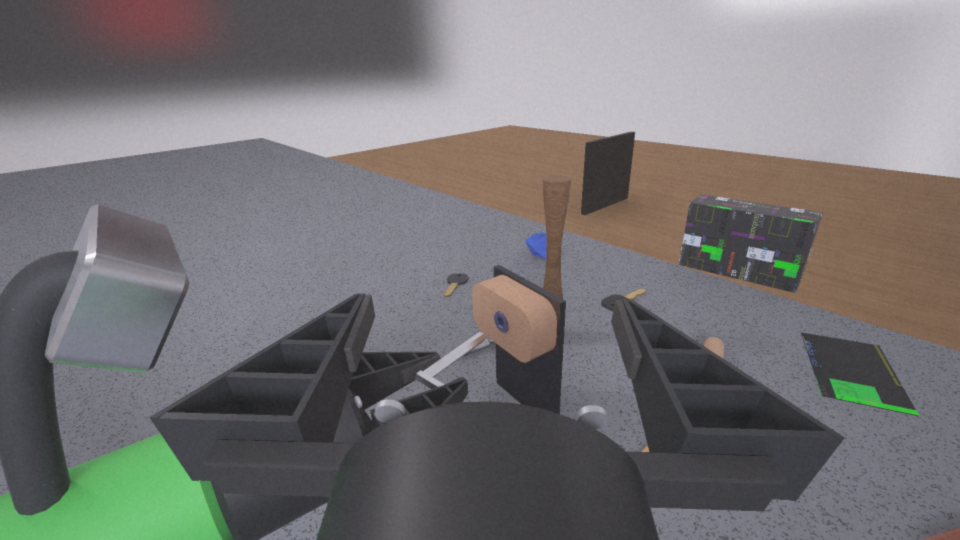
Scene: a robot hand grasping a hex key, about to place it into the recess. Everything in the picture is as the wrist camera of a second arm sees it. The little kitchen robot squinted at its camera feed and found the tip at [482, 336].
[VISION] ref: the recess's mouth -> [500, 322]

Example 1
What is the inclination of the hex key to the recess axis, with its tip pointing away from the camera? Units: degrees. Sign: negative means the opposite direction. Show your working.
If it were straight, the hex key would be seen about 62° from end-on
It's seen about 54° from end-on
Its tail end leans 62 - 54 = 8° nearer to the camera, so its tip points further from the camera
So: +8
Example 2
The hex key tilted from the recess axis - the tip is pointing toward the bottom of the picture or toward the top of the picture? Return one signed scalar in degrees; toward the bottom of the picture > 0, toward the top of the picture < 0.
-10
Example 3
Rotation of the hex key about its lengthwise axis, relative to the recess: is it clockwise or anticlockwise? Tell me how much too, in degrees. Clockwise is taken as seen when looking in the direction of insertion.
Can't tell exactly from this view: probably between 20° clockwise and 24° anticlockwise. A closer look or another angle would help.
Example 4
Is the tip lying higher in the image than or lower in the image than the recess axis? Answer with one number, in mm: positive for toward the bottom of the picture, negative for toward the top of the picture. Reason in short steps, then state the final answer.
Tip at [482, 336], recess at [500, 322]
Gap along the axis ≈ 13.9 mm
Pushed straight in, it lands at [500, 328]
Its miss has a component of 5.5 px toward the bottom of the picture
Scale that way ≈ 1.64 px/mm
Offset = 5.5 / 1.64 = 3.4 mm
So: +3.4
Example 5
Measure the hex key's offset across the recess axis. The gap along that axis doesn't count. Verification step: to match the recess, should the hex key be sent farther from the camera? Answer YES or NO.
NO
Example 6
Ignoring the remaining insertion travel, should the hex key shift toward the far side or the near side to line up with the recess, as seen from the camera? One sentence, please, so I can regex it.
It should shift toward the near side.
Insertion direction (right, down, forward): [0.82, -0.29, 0.50]
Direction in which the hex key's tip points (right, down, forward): [0.66, -0.39, 0.64]
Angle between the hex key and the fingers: 13°
